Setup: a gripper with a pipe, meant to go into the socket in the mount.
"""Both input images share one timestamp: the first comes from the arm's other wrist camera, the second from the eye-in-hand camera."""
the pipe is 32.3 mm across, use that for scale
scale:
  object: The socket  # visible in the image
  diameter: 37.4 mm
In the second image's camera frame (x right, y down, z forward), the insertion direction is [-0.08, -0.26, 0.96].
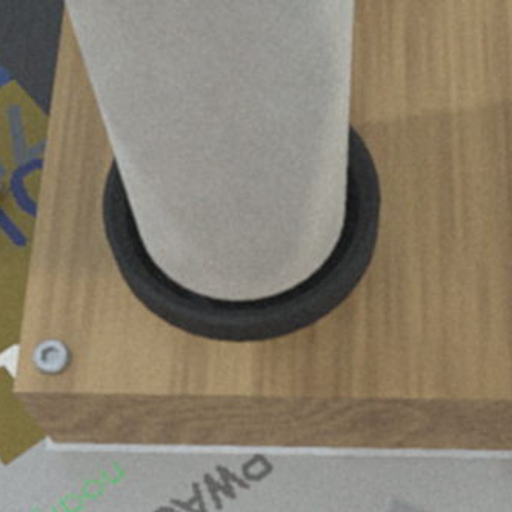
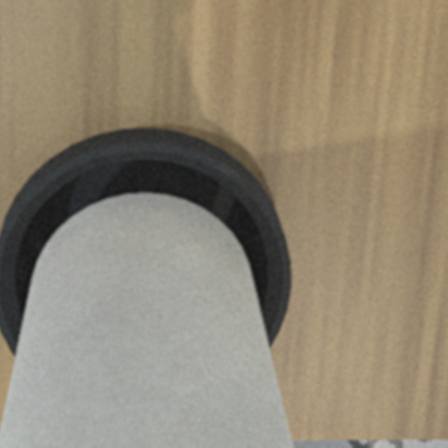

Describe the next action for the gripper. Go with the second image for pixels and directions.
It's lined up and straight, so slide it straight in.
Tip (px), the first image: (241, 206)
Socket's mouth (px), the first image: (241, 197)
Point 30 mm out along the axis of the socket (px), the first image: (224, 77)
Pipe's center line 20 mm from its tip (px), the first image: (231, 132)
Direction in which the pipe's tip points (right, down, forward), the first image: [0.02, 0.38, 0.93]
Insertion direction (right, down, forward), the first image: [0.02, 0.38, 0.93]
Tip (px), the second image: (142, 296)
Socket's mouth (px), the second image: (142, 285)
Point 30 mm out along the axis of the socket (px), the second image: (144, 402)
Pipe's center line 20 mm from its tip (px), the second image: (144, 370)
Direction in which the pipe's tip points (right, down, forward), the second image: [-0.09, -0.26, 0.96]
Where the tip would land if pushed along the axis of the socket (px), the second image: (142, 296)
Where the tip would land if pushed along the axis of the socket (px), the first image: (241, 207)
